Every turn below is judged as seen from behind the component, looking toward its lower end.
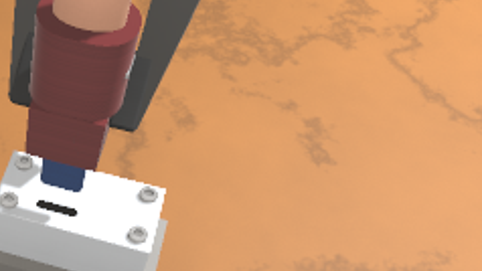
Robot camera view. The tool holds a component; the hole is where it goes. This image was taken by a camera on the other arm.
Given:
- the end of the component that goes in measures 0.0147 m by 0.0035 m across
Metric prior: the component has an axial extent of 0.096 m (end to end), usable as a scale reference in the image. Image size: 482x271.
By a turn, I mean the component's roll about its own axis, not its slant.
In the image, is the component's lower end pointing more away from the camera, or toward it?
away
